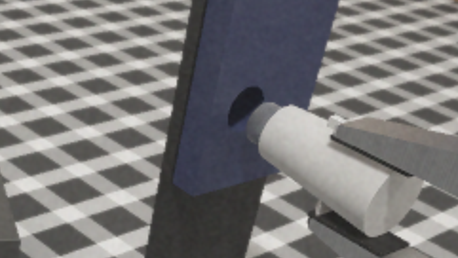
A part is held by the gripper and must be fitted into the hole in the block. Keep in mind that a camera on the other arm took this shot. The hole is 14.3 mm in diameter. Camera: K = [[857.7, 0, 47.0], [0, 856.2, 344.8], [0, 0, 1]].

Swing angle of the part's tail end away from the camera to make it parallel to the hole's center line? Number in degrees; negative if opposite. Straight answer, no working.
-1
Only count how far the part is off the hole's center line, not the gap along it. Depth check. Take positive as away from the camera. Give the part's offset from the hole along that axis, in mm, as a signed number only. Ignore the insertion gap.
+4.6
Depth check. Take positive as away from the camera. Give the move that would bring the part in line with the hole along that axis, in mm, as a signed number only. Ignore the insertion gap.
-4.6
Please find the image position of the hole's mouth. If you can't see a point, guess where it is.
(245, 109)
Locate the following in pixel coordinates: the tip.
(260, 121)
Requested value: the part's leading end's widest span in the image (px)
42
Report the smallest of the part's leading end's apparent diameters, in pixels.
23
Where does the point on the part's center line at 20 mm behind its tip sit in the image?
(310, 150)
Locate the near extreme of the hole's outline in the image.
(232, 102)
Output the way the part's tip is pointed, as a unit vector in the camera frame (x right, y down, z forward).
[-0.56, -0.57, 0.60]
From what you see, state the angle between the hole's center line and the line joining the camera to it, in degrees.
53
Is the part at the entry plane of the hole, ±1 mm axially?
no
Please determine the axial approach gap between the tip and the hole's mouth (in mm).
3.5
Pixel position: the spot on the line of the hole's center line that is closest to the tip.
(254, 114)
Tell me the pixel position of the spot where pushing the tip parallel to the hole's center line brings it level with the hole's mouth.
(252, 116)
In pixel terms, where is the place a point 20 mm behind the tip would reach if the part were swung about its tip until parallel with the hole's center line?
(311, 148)
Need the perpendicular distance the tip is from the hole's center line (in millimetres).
4.7
